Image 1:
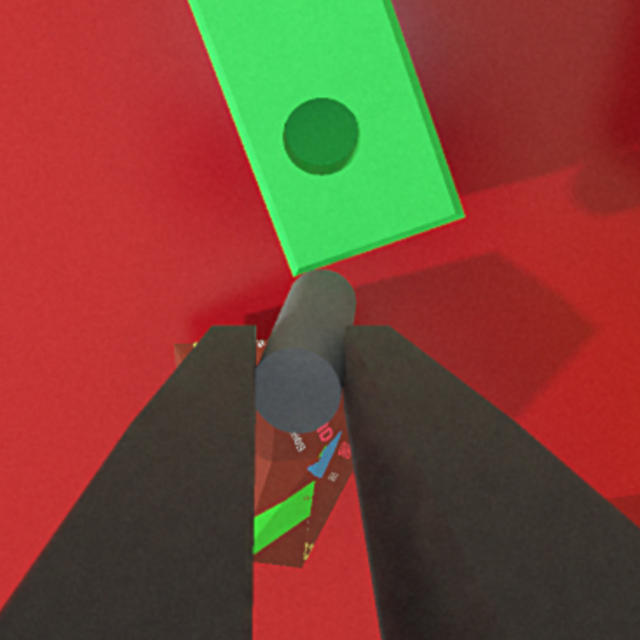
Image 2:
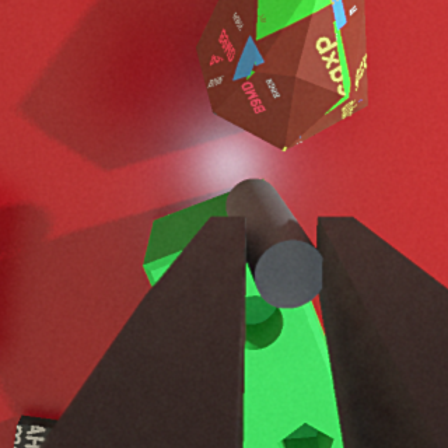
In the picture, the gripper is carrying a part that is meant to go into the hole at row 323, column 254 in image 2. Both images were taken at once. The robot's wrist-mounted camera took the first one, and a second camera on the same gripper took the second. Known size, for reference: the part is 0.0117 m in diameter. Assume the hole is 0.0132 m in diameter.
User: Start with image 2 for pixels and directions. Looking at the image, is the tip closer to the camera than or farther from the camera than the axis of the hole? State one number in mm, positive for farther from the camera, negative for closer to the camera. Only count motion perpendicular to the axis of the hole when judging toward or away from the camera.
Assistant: -28
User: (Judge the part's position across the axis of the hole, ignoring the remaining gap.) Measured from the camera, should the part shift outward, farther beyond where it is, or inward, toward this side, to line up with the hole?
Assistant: Outward
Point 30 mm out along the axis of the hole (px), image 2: [264, 398]
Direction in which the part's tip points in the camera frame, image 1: [0.15, -0.20, 0.97]
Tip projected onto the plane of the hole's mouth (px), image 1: [322, 298]
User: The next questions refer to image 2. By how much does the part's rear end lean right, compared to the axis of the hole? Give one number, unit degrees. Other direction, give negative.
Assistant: +5.3
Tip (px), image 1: [322, 302]
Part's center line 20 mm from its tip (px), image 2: [269, 235]
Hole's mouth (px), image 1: [321, 137]
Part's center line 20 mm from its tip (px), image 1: [310, 341]
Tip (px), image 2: [252, 204]
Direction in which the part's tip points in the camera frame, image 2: [-0.15, -0.18, 0.97]
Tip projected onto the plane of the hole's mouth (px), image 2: [252, 202]
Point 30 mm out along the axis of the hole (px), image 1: [322, 161]
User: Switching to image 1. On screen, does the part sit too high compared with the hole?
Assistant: No
